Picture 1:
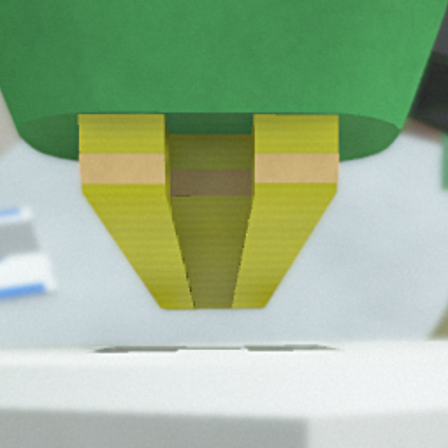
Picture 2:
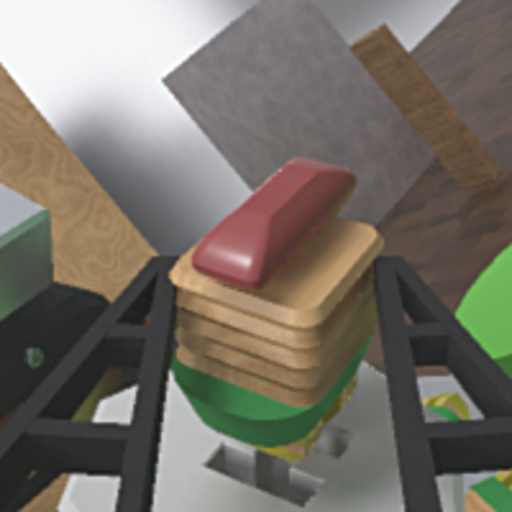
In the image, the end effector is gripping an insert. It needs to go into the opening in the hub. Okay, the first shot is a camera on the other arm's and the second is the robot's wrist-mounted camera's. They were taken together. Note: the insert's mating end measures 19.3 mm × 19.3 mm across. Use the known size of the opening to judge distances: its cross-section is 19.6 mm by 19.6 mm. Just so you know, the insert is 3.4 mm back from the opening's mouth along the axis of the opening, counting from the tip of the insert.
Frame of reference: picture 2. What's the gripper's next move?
It's lined up and straight, so slide it straight in.

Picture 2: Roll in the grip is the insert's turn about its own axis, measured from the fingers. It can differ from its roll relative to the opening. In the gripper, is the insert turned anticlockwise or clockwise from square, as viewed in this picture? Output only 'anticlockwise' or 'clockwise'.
clockwise

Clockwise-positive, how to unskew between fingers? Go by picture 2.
-29.4°
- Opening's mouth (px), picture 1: (213, 348)
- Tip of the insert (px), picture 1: (213, 309)
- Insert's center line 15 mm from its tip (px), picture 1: (210, 133)
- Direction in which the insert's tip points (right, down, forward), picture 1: [0.01, 0.99, 0.12]
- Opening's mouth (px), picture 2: (280, 450)
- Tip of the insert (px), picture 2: (280, 438)
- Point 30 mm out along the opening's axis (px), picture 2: (280, 323)
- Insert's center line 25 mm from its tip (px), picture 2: (280, 331)
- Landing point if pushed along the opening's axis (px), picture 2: (280, 450)
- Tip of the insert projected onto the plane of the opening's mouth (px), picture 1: (214, 348)
